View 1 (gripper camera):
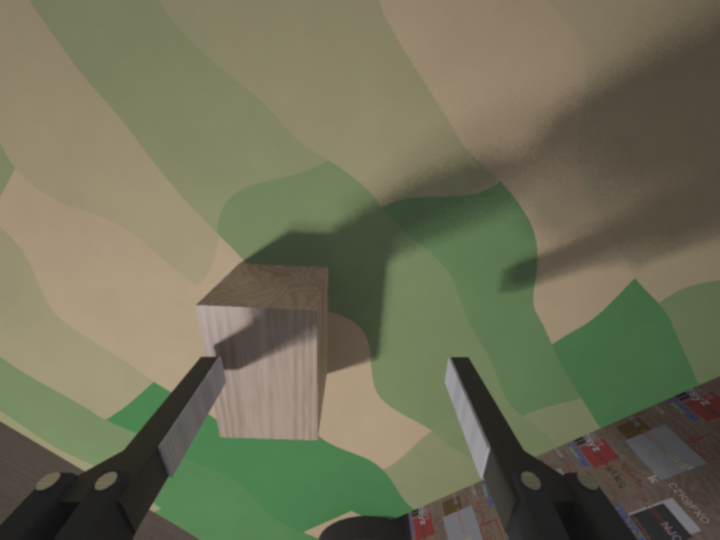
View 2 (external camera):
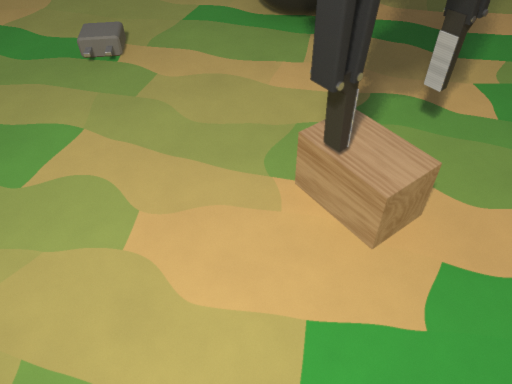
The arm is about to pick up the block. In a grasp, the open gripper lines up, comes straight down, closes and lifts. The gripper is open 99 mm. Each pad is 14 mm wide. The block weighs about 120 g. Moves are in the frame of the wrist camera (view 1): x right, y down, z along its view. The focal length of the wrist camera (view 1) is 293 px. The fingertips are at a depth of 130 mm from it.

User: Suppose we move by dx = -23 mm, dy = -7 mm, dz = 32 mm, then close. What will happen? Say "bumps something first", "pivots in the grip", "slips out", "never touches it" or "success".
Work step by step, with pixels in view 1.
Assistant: Open fingertips: (209, 337) and (388, 338)
Their height above the table: 22 mm
Way in: clear.
The fingers overlap it by 27 mm from their tips.
Width at the pads: 50 mm
Once gripped, the pads press on it head-on.
Weight: about 120 g
Center of mass: (276, 347), 5 mm horizontally from the middle of where it's gripped
The pads can hold that.
Answer: success
